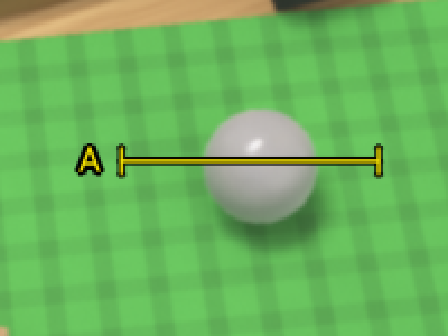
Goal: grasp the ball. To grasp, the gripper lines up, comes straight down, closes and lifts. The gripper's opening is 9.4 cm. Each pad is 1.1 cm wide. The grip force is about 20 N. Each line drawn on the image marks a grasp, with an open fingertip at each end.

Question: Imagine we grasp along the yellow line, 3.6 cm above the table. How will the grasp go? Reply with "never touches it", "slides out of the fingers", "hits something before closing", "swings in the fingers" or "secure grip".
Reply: slides out of the fingers
